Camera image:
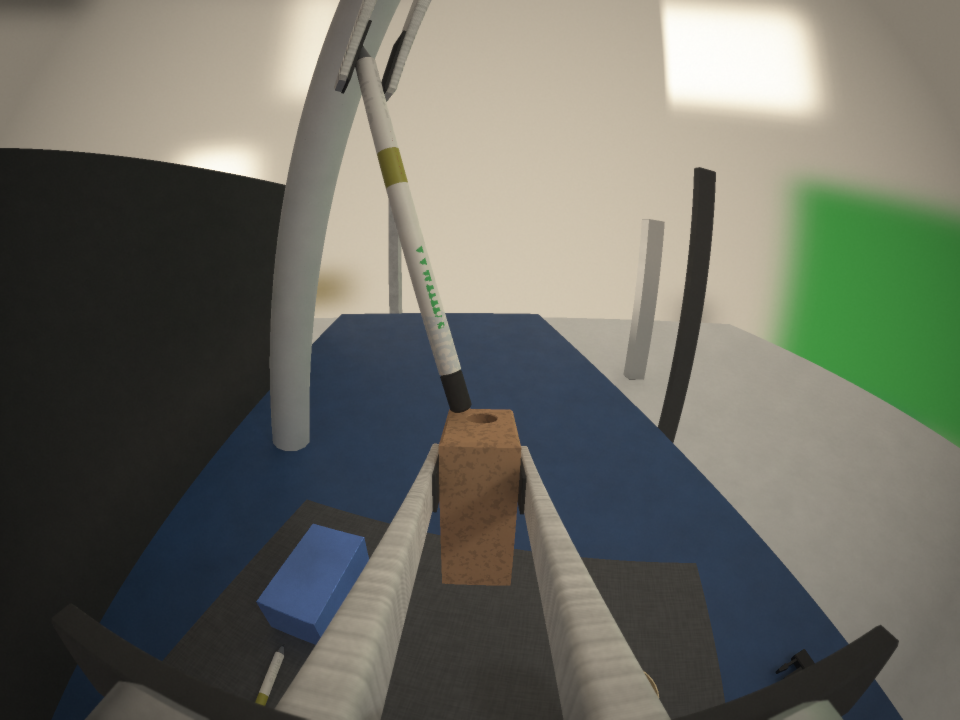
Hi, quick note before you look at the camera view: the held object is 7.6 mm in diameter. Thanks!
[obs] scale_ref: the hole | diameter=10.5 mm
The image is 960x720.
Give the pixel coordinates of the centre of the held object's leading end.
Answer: (461, 409)

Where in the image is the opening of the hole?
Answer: (481, 417)

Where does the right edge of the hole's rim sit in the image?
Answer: (496, 418)

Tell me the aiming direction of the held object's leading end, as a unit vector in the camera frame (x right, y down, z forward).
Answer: [0.27, 0.94, 0.20]

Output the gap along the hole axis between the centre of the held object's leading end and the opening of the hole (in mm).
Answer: 2.8

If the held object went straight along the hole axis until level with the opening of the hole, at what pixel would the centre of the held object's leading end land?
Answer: (461, 417)

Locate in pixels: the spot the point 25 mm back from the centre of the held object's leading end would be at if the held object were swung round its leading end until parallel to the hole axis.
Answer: (462, 337)

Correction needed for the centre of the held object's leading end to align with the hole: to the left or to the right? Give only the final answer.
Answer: right

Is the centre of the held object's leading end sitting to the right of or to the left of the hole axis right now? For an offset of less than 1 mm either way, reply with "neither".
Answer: left

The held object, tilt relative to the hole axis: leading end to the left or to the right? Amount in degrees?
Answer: 17 degrees right

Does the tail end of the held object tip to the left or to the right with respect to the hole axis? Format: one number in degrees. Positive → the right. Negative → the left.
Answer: -17

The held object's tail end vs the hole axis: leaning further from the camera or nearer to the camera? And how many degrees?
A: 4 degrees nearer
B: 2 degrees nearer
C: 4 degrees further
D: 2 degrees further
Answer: B
